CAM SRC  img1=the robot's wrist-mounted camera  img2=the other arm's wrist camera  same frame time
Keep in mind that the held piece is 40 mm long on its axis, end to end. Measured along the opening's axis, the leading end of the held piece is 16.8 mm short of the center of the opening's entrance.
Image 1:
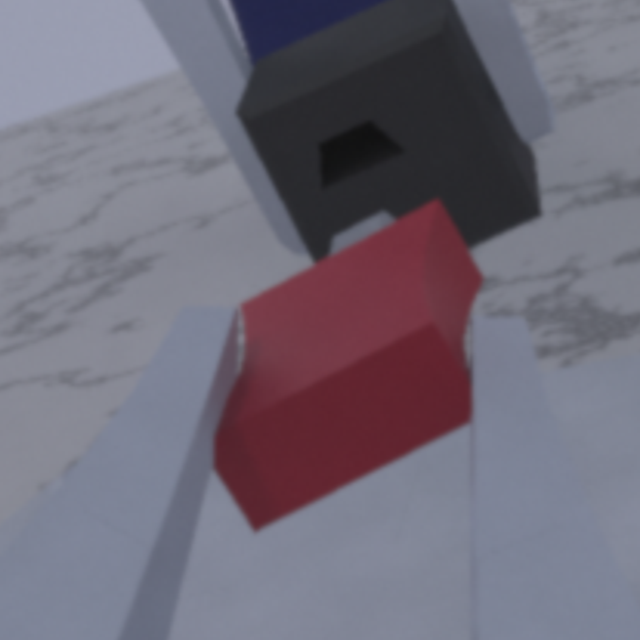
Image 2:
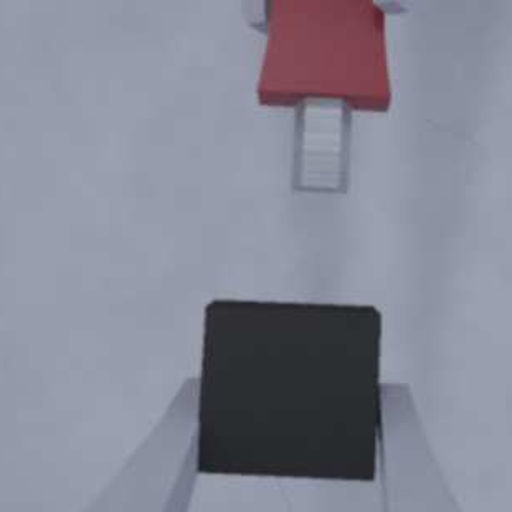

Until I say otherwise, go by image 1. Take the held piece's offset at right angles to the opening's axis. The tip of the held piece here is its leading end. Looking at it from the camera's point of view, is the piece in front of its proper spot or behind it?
behind
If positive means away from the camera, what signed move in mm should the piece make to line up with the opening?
-3 mm
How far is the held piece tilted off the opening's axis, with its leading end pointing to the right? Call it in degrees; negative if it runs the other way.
0
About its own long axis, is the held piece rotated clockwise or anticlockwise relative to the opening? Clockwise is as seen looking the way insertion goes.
Anticlockwise
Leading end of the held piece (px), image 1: (369, 240)
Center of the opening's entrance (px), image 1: (354, 151)
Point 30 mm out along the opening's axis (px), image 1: (334, 255)
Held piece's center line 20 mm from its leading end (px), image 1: (357, 324)
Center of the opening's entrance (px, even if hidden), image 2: (315, 308)
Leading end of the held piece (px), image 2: (319, 189)
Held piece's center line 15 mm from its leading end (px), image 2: (324, 84)
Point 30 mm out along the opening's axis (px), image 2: (326, 88)
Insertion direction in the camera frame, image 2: [-0.05, 0.99, -0.13]
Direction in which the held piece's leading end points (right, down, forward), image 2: [-0.05, 0.99, -0.13]
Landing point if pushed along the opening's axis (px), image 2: (313, 311)
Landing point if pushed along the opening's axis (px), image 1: (377, 183)
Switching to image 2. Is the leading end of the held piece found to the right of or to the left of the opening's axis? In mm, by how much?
0 mm
